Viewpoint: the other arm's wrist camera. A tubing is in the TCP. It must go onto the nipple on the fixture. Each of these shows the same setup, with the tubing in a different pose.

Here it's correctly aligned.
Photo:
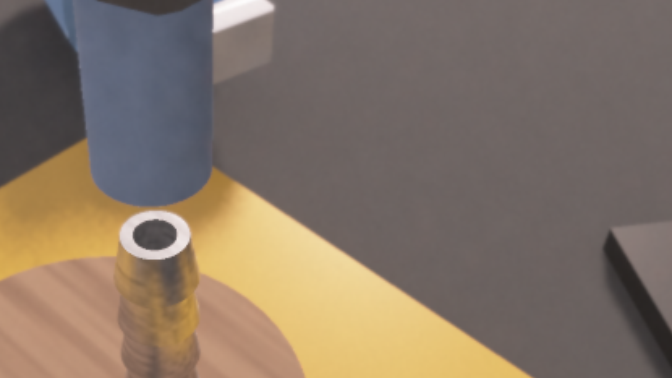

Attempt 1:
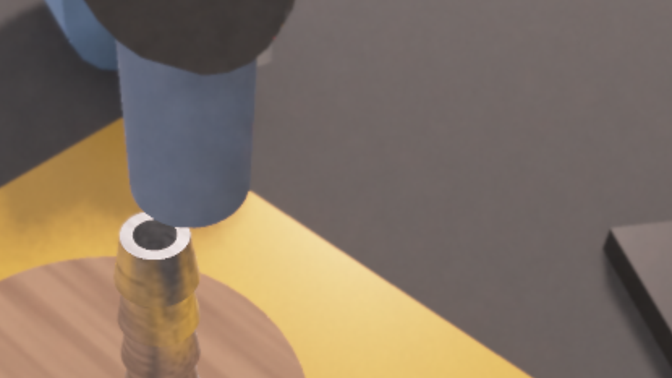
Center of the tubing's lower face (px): (190,181)
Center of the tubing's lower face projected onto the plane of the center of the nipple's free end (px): (190,237)
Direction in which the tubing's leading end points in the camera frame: [-0.02, 0.54, 0.84]
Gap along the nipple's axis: 8.5 mm

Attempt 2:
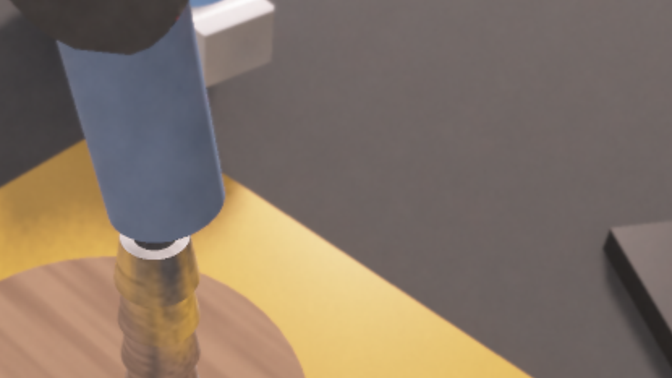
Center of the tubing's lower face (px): (166,204)
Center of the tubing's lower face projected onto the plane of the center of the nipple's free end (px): (167,241)
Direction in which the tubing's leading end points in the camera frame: [0.14, 0.69, 0.71]
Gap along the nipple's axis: 5.8 mm

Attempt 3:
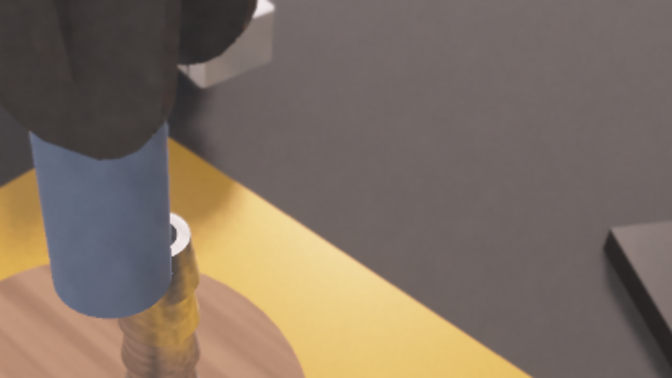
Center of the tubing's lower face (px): (112,276)
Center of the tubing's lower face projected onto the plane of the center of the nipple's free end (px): (112,276)
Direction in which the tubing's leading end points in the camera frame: [-0.02, 0.67, 0.74]
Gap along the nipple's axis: 0.1 mm

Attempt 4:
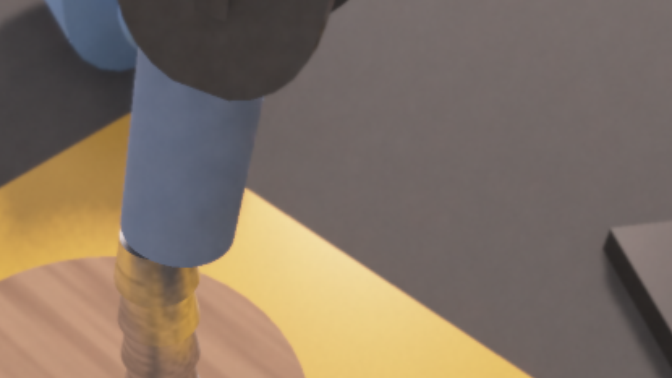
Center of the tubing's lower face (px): (177,228)
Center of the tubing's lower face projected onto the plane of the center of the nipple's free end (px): (177,237)
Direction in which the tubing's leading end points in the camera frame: [-0.15, 0.68, 0.72]
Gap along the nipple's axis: 1.3 mm

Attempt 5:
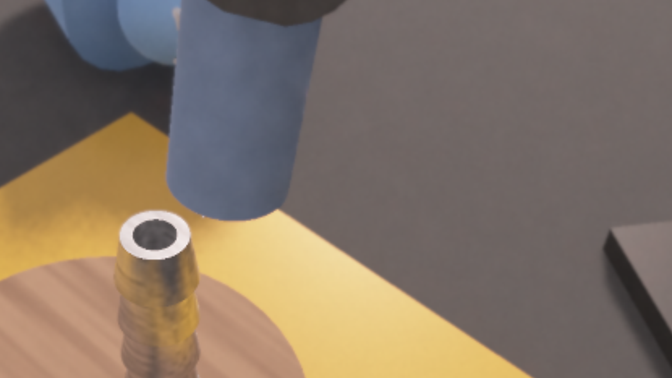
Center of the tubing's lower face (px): (227,182)
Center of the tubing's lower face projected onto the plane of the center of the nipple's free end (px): (226,252)
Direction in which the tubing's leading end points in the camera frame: [-0.11, 0.69, 0.71]
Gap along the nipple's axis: 10.6 mm

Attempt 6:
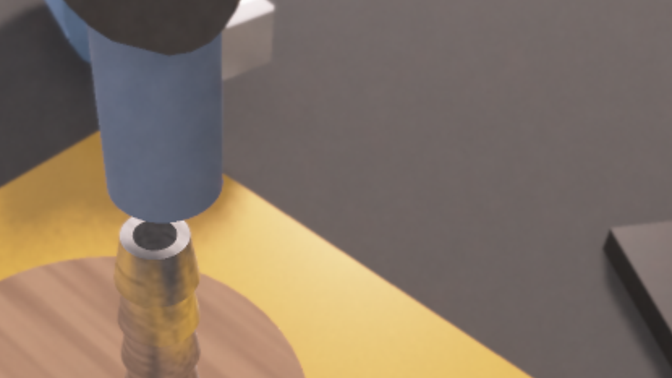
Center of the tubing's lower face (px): (165,183)
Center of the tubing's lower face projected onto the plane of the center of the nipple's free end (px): (166,218)
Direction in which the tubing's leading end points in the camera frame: [0.00, 0.63, 0.77]
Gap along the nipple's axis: 5.5 mm

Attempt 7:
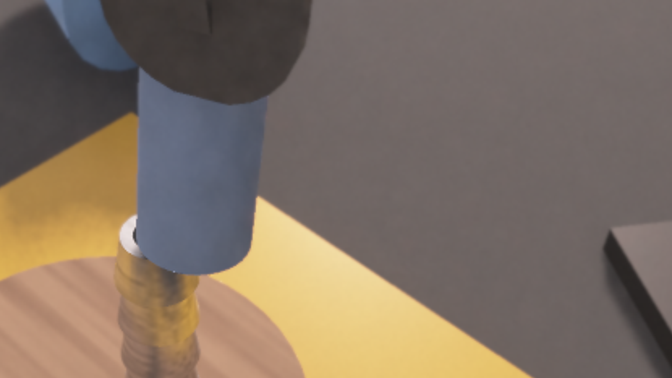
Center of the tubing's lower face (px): (194,239)
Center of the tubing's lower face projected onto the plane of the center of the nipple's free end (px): (194,245)
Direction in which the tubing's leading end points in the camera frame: [-0.07, 0.74, 0.67]
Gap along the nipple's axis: 0.9 mm
